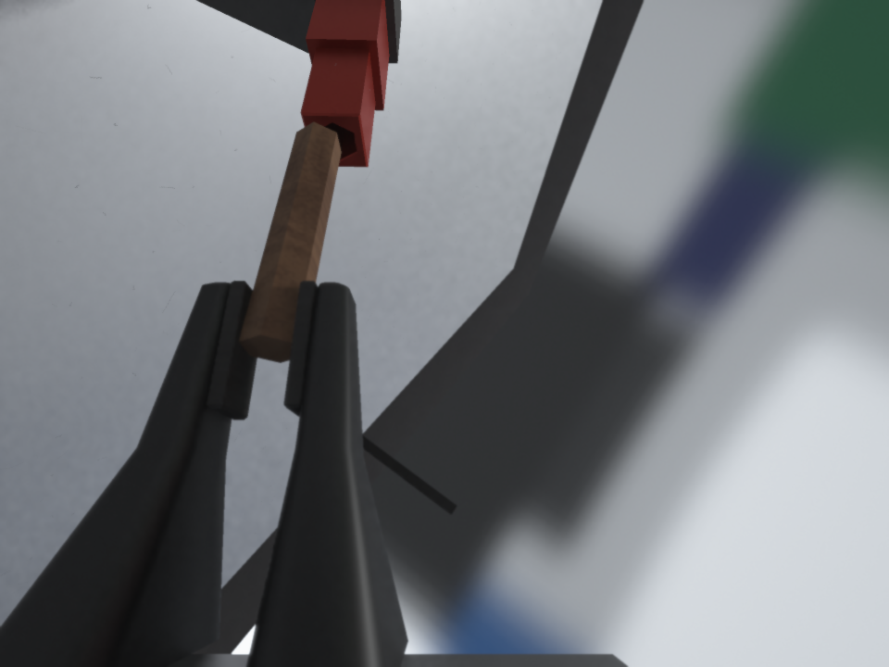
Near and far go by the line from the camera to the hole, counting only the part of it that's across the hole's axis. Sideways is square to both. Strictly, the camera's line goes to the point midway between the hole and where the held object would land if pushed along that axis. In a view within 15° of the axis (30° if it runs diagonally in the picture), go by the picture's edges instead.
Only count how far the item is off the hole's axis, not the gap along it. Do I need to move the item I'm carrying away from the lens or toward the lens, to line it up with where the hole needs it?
I need to move it away from the lens.

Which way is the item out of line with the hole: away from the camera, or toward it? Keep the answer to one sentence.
It is out of line toward the camera.

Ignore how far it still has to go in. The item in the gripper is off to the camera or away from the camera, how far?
To the camera, 4.4 mm.

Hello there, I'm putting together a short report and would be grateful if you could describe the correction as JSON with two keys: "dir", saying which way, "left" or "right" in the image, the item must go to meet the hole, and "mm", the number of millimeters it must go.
{"dir": "right", "mm": 3.4}

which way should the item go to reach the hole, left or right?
right
